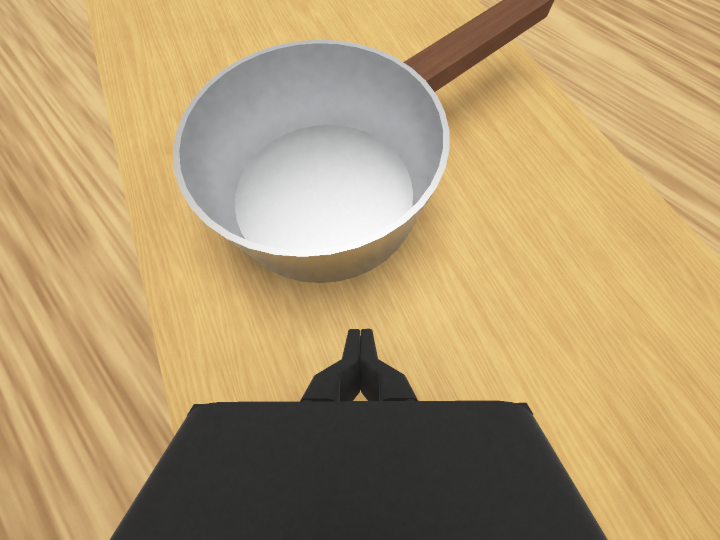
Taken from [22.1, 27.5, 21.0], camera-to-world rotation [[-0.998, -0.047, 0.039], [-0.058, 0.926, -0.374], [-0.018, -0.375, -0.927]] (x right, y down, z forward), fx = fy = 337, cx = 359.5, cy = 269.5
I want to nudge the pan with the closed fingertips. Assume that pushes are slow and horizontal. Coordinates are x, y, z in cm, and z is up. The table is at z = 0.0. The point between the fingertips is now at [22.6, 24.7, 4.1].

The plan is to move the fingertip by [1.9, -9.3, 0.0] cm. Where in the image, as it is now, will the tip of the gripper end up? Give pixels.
[338, 187]

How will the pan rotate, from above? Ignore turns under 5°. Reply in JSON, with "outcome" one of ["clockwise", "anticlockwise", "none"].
{"outcome": "none"}
